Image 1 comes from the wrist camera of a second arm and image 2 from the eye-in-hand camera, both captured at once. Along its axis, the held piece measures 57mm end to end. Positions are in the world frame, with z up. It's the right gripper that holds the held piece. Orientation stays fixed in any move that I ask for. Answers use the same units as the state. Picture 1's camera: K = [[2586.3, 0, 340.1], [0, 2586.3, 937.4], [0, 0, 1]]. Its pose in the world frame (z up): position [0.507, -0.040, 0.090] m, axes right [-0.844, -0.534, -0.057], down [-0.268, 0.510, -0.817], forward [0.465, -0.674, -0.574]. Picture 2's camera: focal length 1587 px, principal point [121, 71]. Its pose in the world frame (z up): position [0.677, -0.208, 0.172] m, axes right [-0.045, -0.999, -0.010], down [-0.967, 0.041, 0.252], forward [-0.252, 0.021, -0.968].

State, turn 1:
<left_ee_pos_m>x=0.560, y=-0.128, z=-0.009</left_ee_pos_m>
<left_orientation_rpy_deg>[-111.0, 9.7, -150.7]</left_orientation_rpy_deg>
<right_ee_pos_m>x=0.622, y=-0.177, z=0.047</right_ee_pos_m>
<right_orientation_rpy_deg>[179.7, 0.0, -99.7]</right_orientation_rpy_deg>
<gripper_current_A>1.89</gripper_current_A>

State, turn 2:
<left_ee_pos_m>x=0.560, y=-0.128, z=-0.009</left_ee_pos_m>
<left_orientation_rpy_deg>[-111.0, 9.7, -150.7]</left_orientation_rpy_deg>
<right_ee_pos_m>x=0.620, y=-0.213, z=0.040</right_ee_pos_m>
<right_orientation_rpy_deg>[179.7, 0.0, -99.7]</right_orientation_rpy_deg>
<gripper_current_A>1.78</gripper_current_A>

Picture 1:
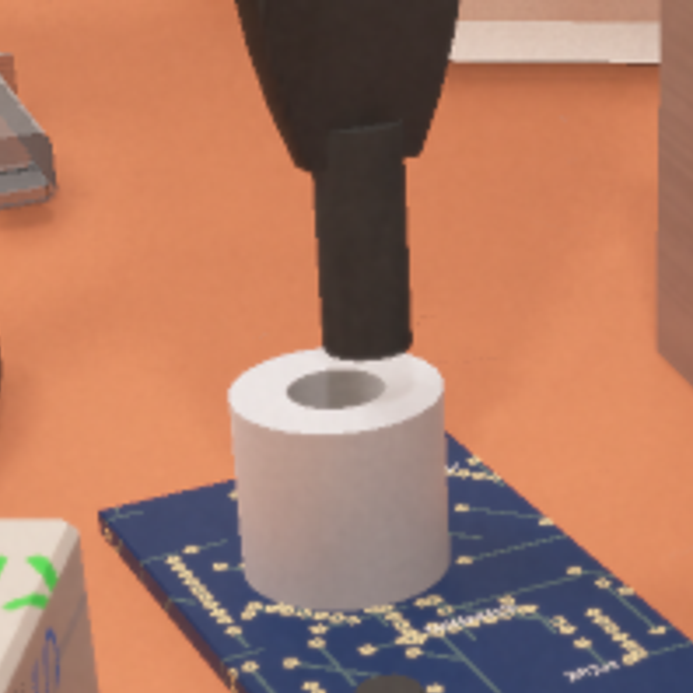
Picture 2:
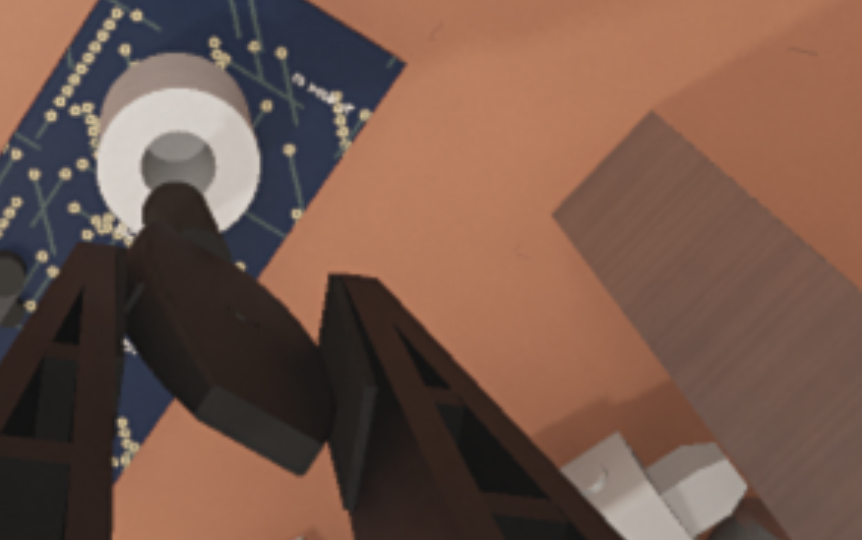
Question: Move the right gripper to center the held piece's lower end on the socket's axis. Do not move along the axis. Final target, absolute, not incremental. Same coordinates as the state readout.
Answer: x=0.624, y=-0.214, z=0.040
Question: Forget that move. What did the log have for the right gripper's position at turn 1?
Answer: x=0.622, y=-0.177, z=0.047
